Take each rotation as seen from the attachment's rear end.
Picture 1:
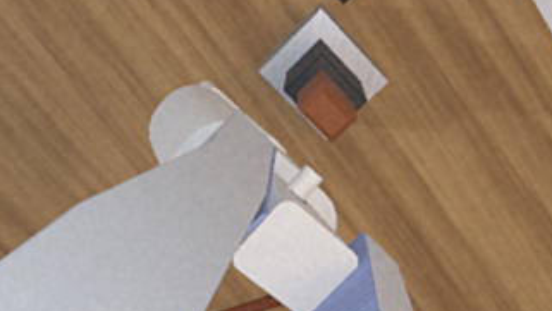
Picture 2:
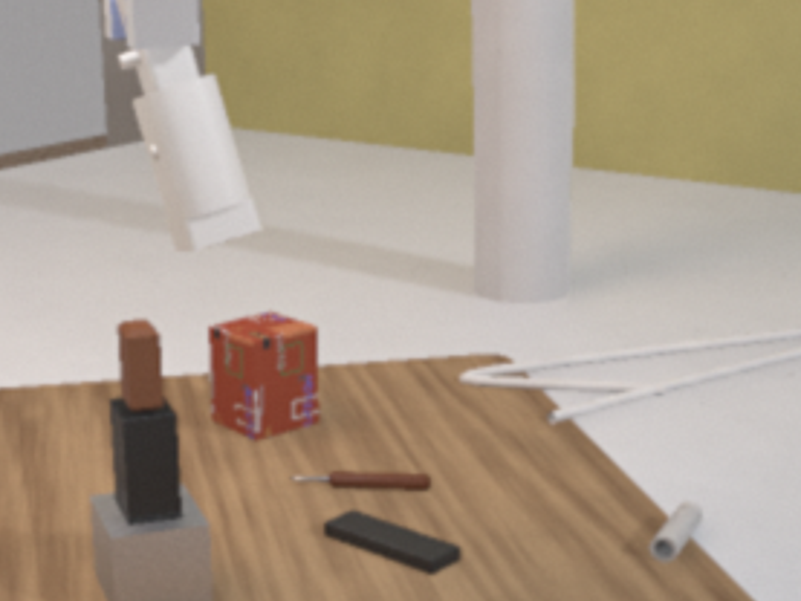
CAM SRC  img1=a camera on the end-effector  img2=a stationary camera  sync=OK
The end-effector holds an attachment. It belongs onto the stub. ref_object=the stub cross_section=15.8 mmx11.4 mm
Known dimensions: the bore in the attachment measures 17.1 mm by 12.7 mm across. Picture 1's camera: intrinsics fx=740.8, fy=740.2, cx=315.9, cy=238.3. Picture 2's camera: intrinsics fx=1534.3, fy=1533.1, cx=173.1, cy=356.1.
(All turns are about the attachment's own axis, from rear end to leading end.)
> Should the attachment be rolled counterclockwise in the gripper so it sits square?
No
